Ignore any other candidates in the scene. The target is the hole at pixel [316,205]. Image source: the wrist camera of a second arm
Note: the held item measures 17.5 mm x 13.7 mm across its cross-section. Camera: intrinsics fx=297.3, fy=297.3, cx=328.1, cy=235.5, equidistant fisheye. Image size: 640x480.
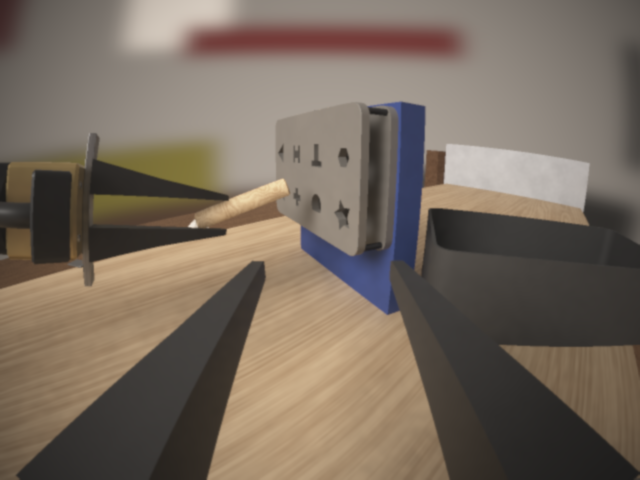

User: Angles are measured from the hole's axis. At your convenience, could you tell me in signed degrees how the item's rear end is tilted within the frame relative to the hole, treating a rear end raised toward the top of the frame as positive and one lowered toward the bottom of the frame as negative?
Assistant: -15°
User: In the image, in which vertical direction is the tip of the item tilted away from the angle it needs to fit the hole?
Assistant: Up
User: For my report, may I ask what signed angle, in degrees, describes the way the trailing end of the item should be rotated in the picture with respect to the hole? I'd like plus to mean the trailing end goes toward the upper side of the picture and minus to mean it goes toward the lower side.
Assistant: +15°
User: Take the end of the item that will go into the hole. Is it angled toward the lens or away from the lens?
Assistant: Toward the lens
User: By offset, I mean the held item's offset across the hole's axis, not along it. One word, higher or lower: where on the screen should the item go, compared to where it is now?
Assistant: lower
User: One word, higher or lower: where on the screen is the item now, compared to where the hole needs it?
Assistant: higher
